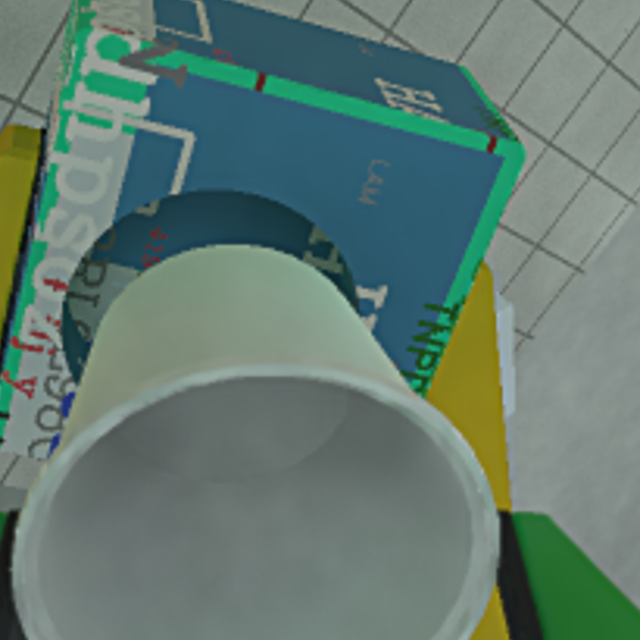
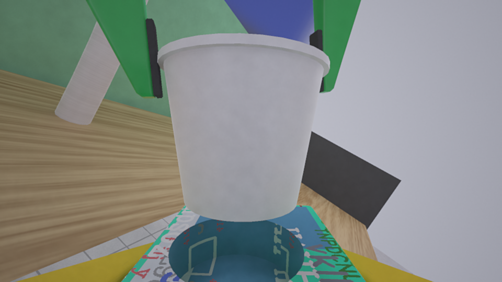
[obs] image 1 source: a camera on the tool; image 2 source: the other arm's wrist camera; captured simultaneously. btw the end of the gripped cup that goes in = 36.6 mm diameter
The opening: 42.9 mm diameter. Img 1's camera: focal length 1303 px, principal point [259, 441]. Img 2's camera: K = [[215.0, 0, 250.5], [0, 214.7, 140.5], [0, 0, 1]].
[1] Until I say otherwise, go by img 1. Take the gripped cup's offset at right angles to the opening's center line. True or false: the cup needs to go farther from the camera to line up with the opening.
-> True

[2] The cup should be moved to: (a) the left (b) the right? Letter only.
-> a

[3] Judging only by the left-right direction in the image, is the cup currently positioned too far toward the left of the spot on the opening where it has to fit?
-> No

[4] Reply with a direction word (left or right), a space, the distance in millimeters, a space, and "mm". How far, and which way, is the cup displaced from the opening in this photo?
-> right 1 mm
